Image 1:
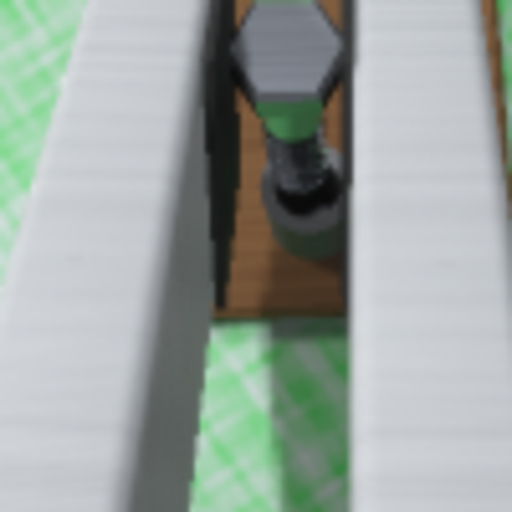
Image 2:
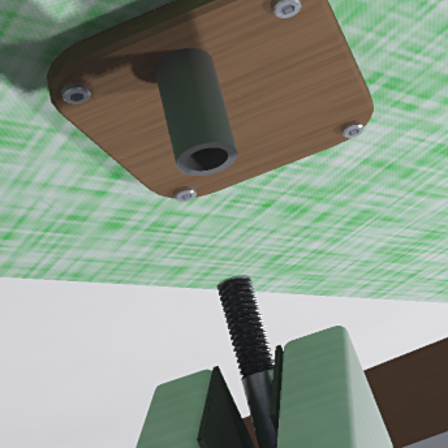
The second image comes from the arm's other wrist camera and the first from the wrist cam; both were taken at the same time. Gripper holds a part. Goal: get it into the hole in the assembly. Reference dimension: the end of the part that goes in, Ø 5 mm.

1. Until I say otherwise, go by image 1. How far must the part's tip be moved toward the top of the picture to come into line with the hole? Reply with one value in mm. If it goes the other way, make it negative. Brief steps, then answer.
Tip at x=297, y=166, hole at x=307, y=186
Gap along the axis ≈ 20.9 mm
Pushed straight in, it lands at x=305, y=212
Its miss has a component of 25.4 px toward the bottom of the picture
Scale that way ≈ 10.04 px/mm
Offset = 25.4 / 10.04 = 2.5 mm
Final answer: +2.5

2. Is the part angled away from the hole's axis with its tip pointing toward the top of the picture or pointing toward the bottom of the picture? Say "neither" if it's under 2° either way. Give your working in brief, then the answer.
Tip at x=297, y=166
20 mm back along its center line: x=289, y=79
If it were straight, that would be at x=288, y=108
The difference has a component of 29.2 px toward the top of the picture
At about 13.23 px/mm, that's 29.2 / 13.23 = 2.2 mm
Its tail end leans asin(2.2 / 20) = 6° that way, so its tip points toward the bottom of the picture
Final answer: down
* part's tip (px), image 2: x=233, y=281
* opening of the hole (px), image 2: x=207, y=159
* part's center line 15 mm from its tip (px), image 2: x=262, y=387
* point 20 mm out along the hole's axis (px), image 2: x=237, y=281
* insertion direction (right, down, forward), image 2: [-0.26, -0.88, 0.39]
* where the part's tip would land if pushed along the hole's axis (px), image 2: x=201, y=151

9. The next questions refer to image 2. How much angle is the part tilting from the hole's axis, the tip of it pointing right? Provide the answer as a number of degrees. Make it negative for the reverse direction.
-1

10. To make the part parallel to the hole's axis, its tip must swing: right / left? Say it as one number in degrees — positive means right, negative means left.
+1

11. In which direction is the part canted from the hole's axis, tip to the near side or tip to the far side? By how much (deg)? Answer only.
near side, 6°

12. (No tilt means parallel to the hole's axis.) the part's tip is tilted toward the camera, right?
yes
